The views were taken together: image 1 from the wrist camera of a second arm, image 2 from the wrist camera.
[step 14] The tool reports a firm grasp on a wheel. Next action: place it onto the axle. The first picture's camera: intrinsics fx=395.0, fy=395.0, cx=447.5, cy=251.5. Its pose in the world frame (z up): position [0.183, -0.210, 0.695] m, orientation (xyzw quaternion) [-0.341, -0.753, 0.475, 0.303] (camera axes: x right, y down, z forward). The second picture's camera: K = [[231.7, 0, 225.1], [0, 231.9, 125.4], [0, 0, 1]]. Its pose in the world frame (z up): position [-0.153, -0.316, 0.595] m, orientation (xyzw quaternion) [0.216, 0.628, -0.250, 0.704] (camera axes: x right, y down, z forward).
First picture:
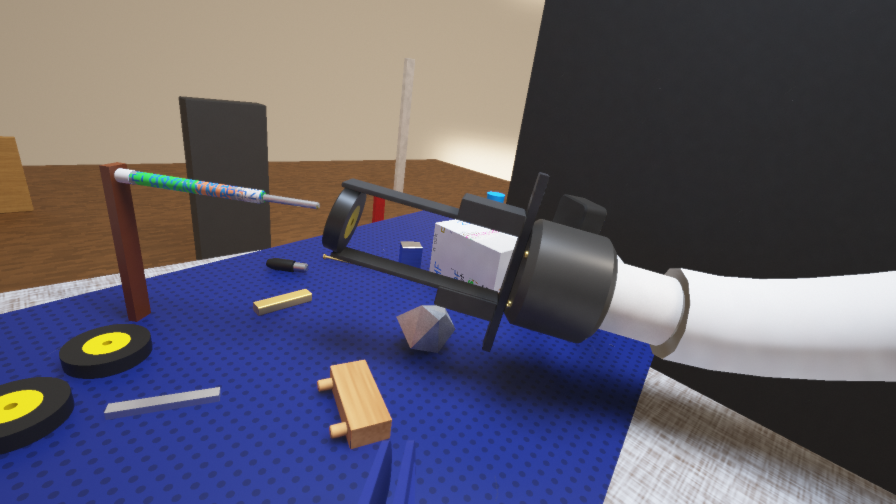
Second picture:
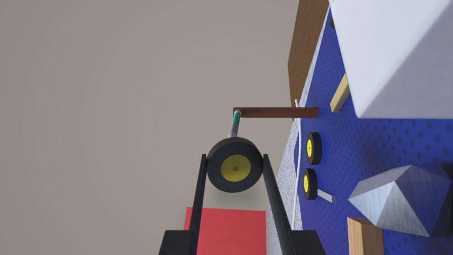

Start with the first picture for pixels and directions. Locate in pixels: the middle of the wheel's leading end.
(337, 215)

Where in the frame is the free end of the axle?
(319, 206)

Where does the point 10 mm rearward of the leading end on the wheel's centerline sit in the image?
(351, 221)

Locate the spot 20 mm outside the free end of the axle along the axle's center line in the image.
(348, 210)

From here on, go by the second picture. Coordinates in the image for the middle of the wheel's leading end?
(233, 161)

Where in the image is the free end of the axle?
(228, 158)

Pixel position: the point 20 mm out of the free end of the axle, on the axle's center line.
(225, 170)

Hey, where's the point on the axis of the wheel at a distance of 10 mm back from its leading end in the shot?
(235, 168)

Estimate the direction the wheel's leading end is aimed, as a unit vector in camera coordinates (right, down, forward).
[-0.15, -0.34, 0.93]

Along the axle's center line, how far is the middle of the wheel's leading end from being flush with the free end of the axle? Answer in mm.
11.4 mm

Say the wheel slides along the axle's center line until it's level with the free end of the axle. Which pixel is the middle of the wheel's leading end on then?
(234, 155)

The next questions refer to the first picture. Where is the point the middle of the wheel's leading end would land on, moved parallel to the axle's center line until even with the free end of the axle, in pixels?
(320, 213)

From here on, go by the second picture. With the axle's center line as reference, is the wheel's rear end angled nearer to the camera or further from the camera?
Nearer

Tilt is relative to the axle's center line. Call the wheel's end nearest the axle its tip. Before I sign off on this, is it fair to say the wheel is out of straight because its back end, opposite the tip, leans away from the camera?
No

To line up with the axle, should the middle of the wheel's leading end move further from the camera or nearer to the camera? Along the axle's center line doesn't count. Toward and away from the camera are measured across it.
Further

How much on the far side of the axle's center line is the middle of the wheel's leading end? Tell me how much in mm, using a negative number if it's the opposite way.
-4.3

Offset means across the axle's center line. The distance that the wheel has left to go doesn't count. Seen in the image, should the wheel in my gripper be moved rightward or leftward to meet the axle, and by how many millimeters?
Leftward, 5.1 mm

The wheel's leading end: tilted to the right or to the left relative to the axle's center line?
Left

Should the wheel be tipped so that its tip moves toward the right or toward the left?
Its tip should move toward the right.

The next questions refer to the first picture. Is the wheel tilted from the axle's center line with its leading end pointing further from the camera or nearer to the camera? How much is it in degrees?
Nearer, 4 deg

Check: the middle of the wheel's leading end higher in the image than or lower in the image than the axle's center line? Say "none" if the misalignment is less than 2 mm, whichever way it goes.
Lower

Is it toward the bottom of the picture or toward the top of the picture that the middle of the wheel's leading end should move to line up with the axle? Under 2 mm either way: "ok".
Up
